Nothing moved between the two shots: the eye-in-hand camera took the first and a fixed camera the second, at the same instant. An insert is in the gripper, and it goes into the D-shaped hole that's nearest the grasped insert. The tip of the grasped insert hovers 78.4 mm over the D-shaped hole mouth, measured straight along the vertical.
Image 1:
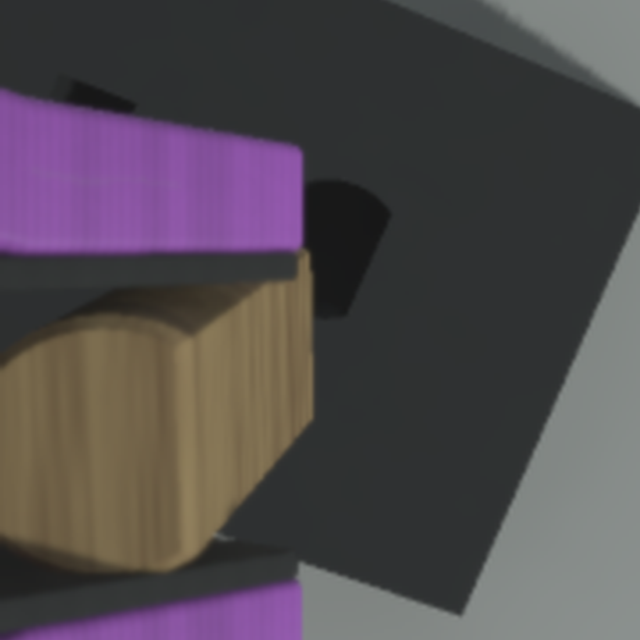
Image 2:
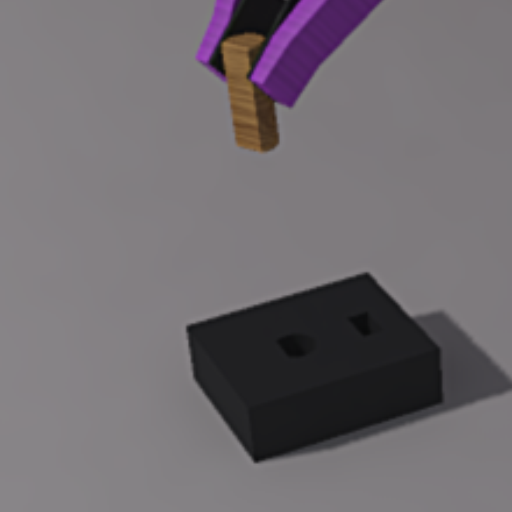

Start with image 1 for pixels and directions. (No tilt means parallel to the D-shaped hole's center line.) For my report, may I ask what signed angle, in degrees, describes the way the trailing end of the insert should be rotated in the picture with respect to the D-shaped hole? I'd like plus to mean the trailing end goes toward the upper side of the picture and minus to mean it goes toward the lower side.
+5°
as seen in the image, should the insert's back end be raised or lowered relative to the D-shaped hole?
it should be raised.
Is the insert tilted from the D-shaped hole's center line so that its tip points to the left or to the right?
right
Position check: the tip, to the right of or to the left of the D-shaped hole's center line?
right
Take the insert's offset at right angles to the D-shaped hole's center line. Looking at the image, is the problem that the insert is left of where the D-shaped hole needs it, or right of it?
It's right of it.
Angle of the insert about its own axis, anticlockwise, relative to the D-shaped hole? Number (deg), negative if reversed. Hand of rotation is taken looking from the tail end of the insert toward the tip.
23
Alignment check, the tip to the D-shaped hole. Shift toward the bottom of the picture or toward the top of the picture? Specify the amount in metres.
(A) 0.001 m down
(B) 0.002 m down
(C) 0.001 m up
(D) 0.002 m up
D
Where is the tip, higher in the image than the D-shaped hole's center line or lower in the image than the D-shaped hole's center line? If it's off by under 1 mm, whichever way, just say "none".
lower
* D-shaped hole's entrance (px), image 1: [327, 249]
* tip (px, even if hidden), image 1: [250, 334]
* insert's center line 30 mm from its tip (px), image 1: [132, 430]
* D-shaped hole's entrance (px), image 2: [294, 345]
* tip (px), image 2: [258, 146]
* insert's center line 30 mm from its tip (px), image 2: [245, 56]
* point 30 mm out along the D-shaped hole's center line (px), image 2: [286, 271]
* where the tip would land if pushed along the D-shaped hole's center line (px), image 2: [281, 350]
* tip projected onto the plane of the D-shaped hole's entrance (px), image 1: [374, 265]
